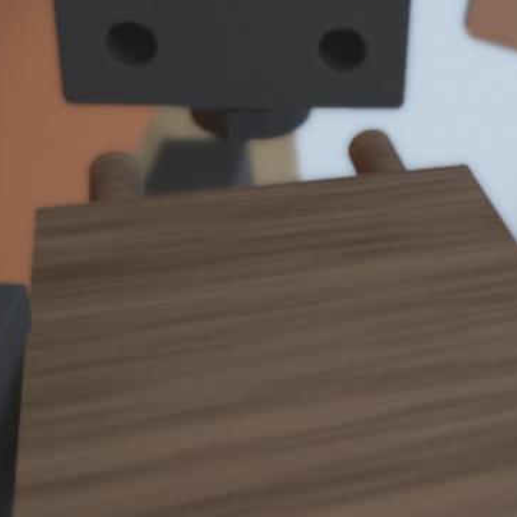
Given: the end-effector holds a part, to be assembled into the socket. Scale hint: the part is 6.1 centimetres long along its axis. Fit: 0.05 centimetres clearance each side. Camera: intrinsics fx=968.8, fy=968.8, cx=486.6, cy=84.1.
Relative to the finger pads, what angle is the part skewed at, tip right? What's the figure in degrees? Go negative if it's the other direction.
-15

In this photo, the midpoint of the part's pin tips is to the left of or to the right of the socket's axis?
right

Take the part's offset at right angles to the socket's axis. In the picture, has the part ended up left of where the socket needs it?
No

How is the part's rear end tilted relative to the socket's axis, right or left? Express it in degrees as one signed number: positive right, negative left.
12

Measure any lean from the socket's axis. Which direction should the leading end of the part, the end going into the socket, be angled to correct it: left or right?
right

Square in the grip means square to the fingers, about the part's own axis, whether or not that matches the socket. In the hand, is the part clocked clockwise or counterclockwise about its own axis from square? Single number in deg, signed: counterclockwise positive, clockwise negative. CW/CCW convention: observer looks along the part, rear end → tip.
0

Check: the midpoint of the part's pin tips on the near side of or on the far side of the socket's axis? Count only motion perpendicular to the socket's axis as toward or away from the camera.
far side
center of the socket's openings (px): (237, 48)
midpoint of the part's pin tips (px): (247, 156)
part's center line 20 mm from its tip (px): (280, 274)
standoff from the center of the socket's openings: 24 mm
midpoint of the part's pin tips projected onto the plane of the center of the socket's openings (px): (260, 57)
